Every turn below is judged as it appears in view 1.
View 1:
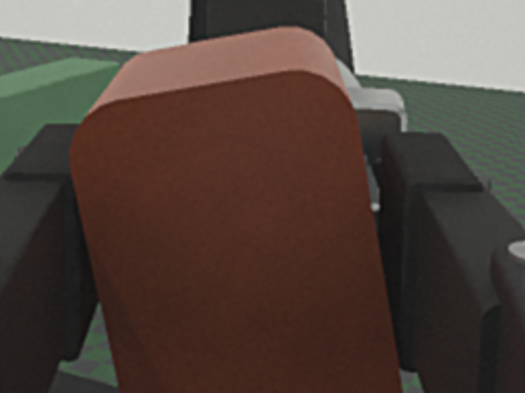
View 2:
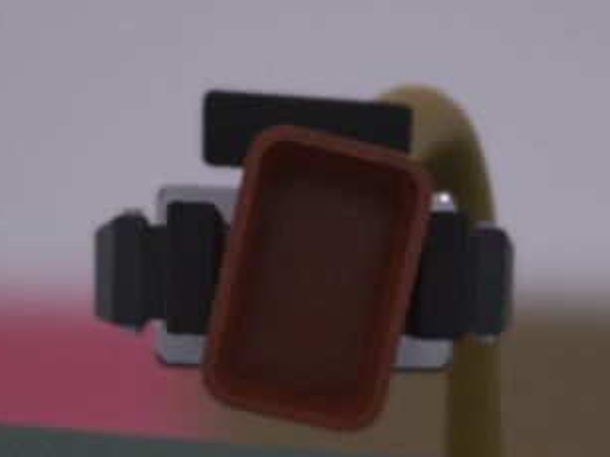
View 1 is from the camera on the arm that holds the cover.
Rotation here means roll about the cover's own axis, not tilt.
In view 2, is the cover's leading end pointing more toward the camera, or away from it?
Toward
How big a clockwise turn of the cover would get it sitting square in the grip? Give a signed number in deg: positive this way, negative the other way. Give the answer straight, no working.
12
